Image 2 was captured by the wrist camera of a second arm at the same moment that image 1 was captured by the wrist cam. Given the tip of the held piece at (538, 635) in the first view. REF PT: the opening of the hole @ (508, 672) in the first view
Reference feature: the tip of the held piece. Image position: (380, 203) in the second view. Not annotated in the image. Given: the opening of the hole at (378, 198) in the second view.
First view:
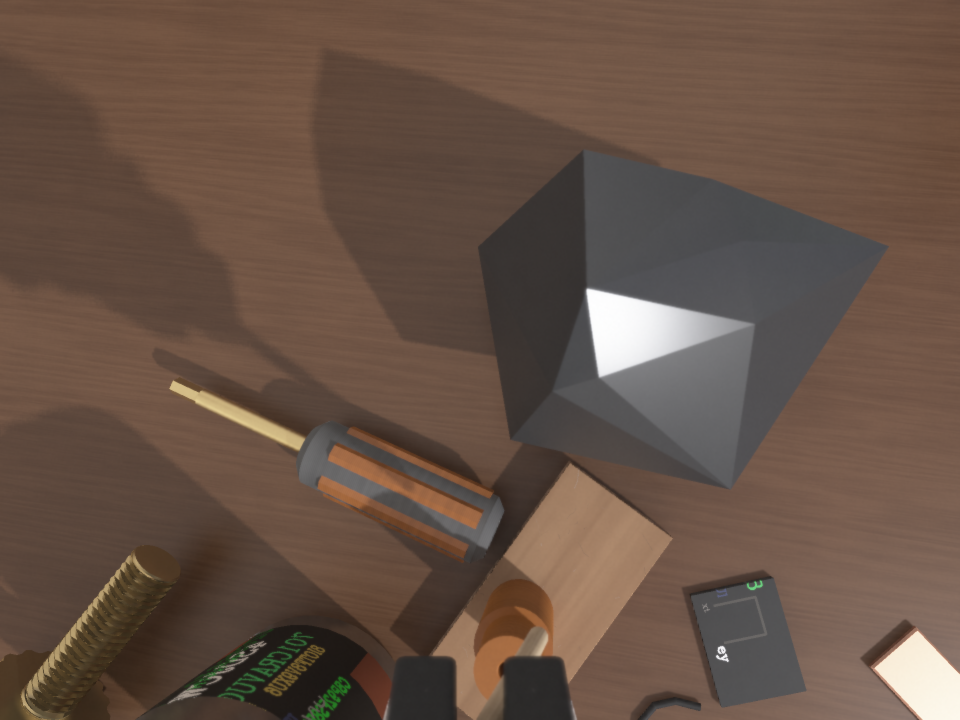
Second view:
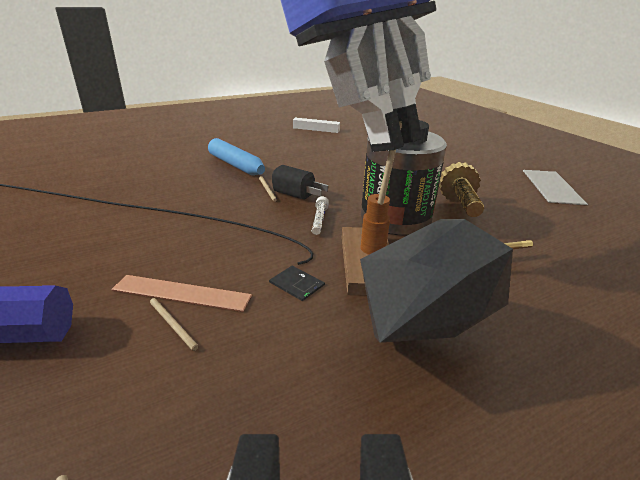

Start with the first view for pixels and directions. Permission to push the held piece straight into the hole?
Not yet. Tilt the held piece's rear end 9 degrees right, pivoting on its tip. Move the held piece 5 mm left and 10 mm farther from the camera. Then slide it straight in.
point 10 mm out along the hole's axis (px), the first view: (504, 691)
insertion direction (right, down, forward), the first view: [0.12, 0.09, 0.99]
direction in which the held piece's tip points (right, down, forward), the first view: [0.27, 0.08, 0.96]
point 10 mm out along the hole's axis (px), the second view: (380, 185)
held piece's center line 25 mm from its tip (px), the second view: (388, 168)
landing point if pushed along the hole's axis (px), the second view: (380, 205)
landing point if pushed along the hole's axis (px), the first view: (539, 633)
